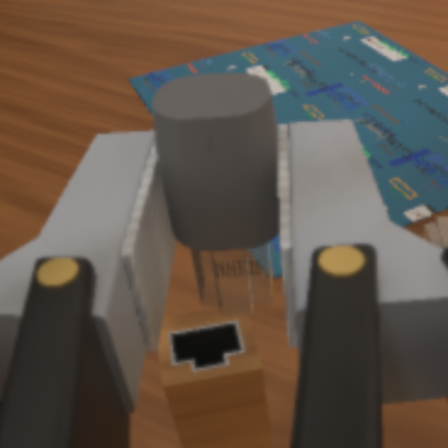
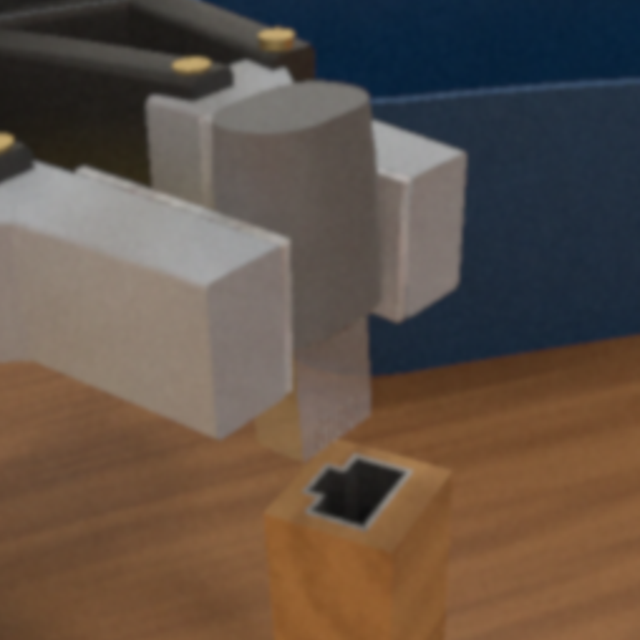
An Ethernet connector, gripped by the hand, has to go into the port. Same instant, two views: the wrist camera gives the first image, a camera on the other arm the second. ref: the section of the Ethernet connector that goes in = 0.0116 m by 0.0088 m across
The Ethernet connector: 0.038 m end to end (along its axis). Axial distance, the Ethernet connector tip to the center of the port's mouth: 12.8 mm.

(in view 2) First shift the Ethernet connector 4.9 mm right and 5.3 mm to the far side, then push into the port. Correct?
Not yet. Twist the Ethernet connector 12 deg counterclockwise, as seen from its back end. Then make that move, and slide it straight in.
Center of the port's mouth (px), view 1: (205, 342)
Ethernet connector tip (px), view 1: (238, 292)
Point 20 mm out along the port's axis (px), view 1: (188, 260)
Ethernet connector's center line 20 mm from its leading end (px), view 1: (224, 198)
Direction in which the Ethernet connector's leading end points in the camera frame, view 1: [0.02, 0.83, 0.56]
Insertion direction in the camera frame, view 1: [0.03, 0.85, 0.53]
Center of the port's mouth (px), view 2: (359, 491)
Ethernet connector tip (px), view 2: (315, 430)
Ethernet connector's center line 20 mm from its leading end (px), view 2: (302, 268)
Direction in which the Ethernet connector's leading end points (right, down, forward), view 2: [0.04, 0.74, 0.67]
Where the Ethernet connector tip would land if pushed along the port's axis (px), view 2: (319, 520)
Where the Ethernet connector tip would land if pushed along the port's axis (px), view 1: (245, 342)
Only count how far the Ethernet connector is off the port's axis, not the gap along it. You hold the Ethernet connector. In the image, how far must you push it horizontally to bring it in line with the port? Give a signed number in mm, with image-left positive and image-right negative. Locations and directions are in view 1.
+7.1 mm
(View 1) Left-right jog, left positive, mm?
7.1 mm
